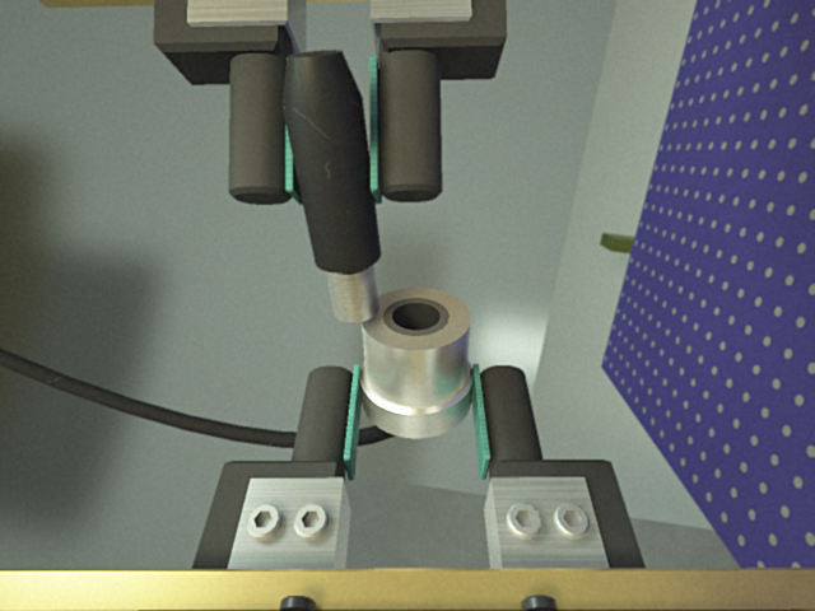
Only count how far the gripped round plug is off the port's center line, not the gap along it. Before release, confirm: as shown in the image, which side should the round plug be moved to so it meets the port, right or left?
Right

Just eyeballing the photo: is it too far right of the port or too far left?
It's too far left.

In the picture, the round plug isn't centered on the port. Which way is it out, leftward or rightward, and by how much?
Leftward, 12.3 mm

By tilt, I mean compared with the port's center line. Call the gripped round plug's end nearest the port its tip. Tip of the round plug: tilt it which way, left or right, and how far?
4° to the left
